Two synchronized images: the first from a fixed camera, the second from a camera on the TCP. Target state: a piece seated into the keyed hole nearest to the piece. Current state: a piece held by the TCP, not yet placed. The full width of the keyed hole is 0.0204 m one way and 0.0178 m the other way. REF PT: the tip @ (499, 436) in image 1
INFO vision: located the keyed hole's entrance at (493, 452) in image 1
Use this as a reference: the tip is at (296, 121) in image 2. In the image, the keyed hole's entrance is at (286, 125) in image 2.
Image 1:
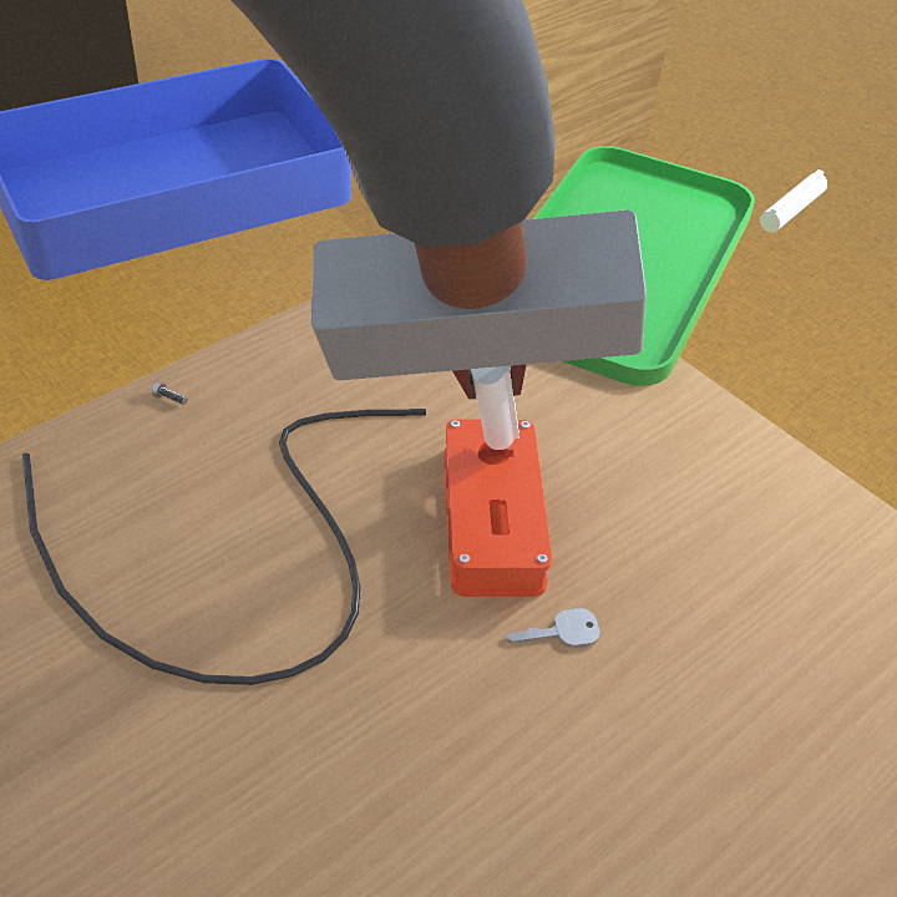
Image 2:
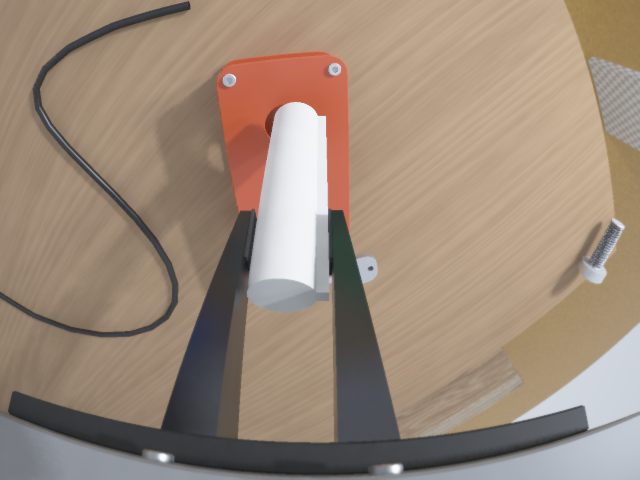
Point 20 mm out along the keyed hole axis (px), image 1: (496, 427)
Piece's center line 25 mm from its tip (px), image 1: (495, 415)
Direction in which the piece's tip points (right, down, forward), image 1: [0.12, 0.44, 0.89]
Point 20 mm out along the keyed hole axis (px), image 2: (291, 141)
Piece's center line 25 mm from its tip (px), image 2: (292, 162)
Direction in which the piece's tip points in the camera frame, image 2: [0.00, -0.79, 0.61]
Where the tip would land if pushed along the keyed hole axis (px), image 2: (293, 115)
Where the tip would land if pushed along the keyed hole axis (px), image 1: (498, 447)

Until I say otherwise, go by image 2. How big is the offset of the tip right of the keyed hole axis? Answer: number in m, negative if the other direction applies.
0.004

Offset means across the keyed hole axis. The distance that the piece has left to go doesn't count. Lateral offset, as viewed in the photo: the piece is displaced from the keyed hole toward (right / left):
Right

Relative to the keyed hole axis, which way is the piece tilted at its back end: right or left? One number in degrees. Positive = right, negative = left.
-14

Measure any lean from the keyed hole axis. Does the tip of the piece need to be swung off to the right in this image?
No.

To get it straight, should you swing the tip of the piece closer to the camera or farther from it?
farther

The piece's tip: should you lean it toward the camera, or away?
away

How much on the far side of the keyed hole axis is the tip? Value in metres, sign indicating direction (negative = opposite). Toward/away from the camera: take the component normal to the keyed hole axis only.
-0.003

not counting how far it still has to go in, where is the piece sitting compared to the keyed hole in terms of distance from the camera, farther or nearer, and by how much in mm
nearer, 3 mm
